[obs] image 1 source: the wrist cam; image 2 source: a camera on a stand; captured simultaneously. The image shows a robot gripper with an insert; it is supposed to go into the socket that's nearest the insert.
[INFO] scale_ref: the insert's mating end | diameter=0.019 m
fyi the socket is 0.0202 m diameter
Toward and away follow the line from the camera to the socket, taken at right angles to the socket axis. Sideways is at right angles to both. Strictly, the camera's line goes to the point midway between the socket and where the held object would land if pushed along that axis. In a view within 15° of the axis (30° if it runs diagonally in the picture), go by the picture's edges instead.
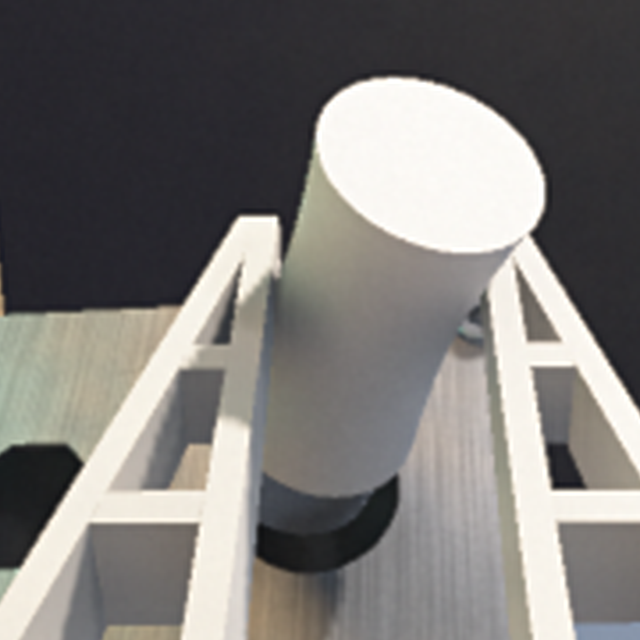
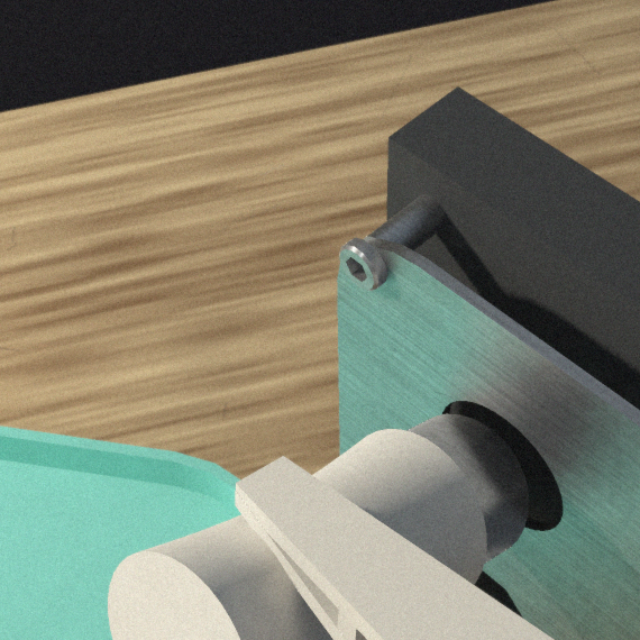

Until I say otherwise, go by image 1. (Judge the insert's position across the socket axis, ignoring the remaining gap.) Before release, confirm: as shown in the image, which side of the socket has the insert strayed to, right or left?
Left
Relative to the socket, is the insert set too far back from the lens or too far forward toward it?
Too far back from the lens, 2.3 mm.
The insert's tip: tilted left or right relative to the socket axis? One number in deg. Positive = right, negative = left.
-21
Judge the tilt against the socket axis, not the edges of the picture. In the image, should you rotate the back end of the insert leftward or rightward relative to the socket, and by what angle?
Leftward, 21°
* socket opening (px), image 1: (315, 492)
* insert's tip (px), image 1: (295, 462)
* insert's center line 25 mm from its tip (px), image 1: (355, 330)
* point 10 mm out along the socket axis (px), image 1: (304, 442)
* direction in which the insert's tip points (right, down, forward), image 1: [-0.30, 0.76, 0.58]
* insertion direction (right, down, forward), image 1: [0.08, 0.79, 0.61]
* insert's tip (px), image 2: (470, 482)
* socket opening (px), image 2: (500, 466)
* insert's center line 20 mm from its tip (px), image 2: (367, 541)
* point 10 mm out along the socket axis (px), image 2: (446, 514)
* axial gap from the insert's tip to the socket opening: 3.4 mm
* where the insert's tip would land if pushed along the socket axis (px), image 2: (488, 466)
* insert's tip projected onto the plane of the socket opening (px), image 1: (299, 478)
